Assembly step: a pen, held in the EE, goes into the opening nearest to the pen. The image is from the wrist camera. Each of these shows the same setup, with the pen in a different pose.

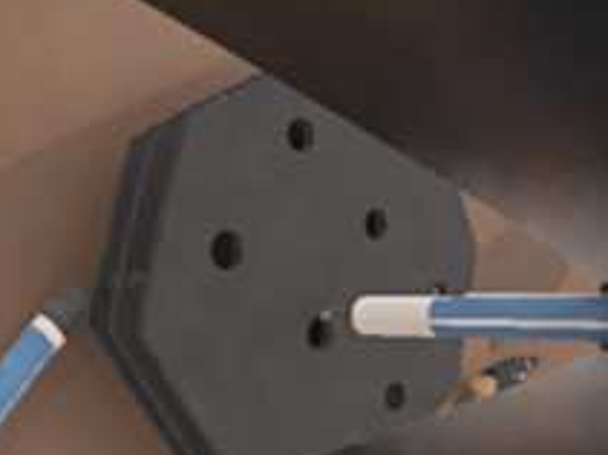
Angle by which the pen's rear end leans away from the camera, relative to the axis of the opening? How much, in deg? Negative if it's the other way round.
-3

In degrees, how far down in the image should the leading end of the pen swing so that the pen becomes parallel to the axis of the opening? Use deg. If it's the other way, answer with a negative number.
-2
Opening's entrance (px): (320, 333)
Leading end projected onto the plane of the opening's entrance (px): (321, 315)
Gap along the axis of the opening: 0.2 mm

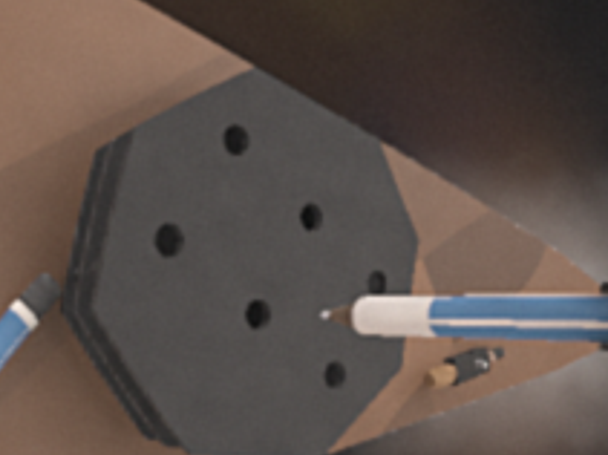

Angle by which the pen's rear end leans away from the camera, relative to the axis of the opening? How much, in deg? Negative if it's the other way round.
0

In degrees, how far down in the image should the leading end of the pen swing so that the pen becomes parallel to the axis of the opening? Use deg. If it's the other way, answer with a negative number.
0
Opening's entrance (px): (258, 314)
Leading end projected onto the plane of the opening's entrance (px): (258, 314)
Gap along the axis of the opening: 27.7 mm

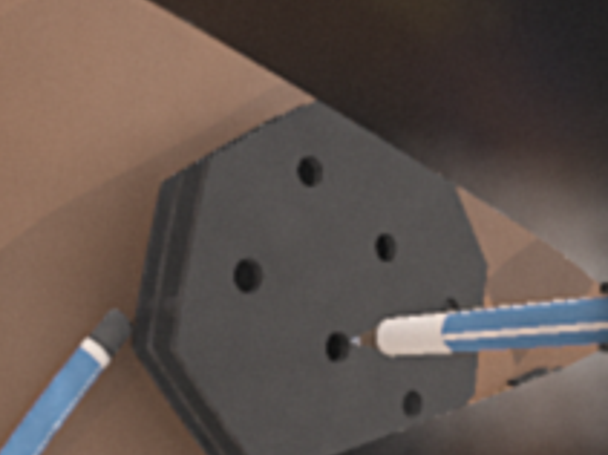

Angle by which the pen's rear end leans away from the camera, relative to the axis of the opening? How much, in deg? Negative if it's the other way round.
-5

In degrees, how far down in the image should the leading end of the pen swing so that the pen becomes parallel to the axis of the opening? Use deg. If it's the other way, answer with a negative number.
-3
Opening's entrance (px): (337, 347)
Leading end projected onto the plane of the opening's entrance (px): (325, 340)
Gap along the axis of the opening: 11.5 mm

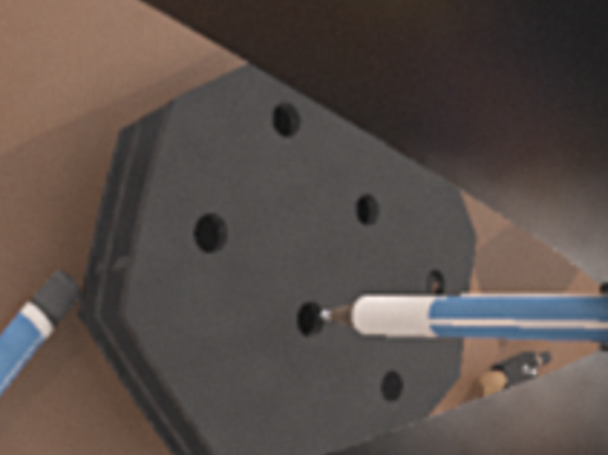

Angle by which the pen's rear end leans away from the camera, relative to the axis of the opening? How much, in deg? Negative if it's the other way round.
0

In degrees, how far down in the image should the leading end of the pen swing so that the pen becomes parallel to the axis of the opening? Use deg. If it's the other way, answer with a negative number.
0
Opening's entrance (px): (310, 319)
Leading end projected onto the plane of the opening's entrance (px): (322, 315)
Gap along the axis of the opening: 0.2 mm

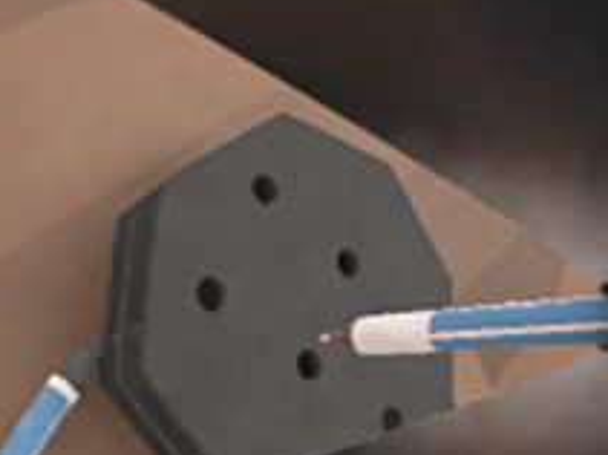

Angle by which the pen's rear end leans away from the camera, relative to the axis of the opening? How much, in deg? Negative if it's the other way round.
-1

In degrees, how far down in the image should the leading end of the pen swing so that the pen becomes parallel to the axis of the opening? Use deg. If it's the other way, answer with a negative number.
6
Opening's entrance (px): (309, 364)
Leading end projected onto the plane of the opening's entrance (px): (287, 347)
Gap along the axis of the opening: 13.8 mm

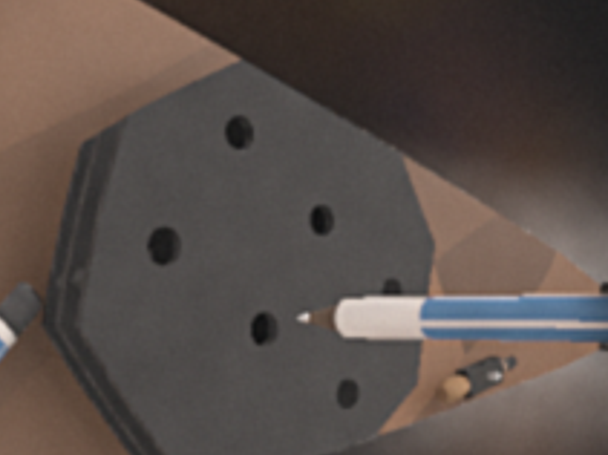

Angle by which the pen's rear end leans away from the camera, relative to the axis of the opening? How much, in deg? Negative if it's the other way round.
4

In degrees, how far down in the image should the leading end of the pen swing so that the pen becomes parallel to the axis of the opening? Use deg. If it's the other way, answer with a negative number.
-1
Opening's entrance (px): (264, 329)
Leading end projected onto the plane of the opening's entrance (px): (271, 317)
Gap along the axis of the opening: 11.2 mm

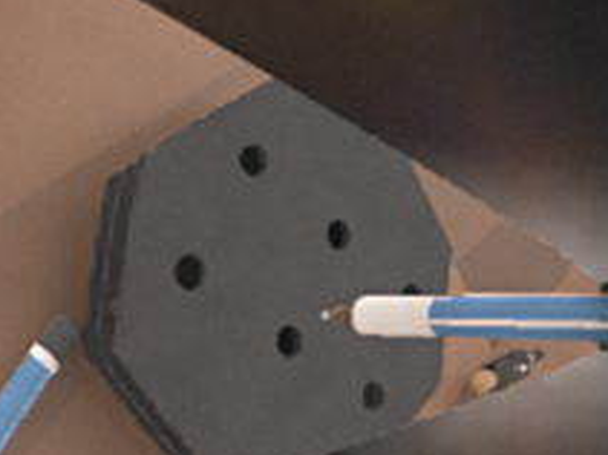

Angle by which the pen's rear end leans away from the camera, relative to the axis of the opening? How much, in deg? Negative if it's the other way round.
3

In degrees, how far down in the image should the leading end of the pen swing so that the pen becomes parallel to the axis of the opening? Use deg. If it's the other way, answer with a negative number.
2
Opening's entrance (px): (289, 341)
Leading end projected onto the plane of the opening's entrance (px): (286, 316)
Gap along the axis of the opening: 15.7 mm

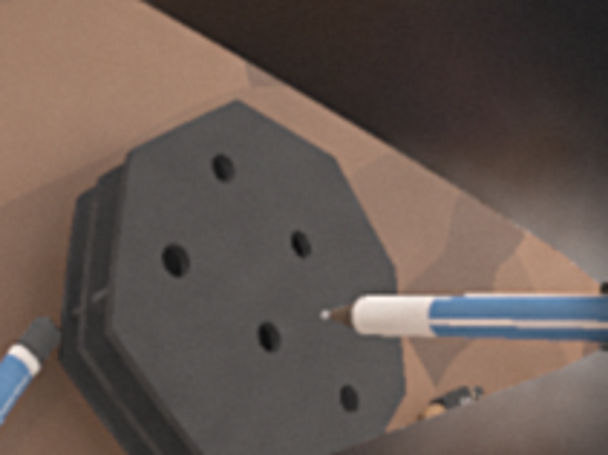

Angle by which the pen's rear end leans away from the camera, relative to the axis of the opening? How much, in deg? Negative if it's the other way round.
-12

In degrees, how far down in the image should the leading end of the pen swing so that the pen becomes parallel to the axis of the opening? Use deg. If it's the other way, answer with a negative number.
13
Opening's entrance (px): (269, 337)
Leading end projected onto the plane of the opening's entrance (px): (263, 337)
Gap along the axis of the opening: 21.4 mm
